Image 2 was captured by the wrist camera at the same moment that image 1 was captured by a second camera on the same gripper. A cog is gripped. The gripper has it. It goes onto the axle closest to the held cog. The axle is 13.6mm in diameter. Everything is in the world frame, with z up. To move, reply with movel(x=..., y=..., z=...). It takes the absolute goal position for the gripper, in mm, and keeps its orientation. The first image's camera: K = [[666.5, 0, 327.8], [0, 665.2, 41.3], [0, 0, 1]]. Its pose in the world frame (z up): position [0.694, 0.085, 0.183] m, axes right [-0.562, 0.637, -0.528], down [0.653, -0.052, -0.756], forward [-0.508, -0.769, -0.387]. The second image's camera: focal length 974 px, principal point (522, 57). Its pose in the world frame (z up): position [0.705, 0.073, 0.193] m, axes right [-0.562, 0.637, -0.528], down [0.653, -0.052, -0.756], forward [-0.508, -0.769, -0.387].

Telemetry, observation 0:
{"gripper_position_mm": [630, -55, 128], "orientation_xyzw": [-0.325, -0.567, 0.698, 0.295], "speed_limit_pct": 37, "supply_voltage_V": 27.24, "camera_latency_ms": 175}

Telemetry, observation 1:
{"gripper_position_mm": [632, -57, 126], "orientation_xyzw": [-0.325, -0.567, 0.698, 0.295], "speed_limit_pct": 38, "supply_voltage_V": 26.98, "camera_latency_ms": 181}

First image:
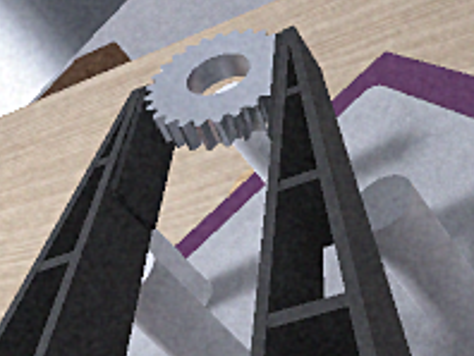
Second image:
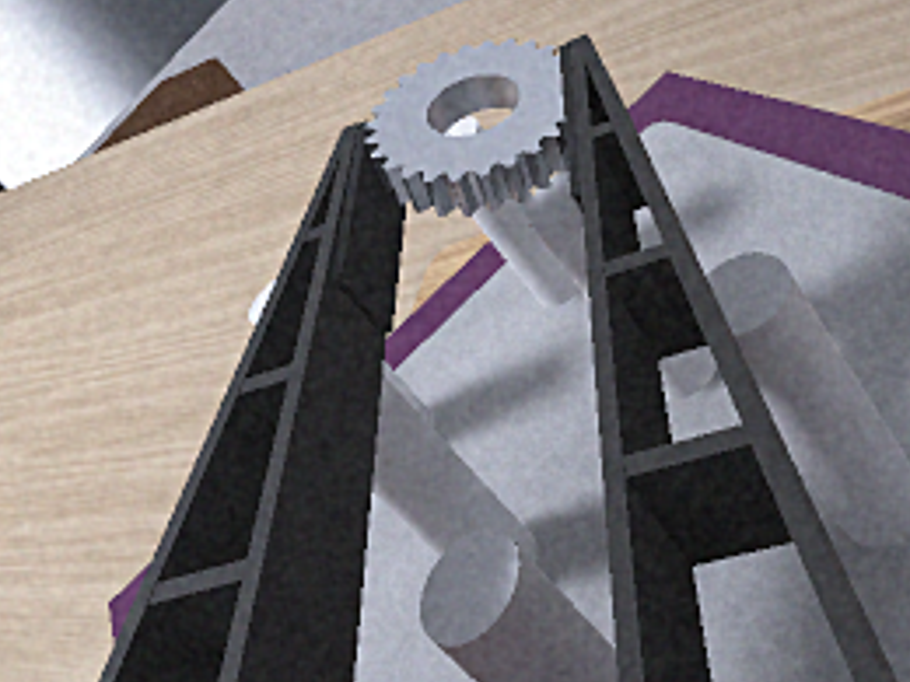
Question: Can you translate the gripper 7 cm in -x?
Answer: movel(x=562, y=-57, z=126)
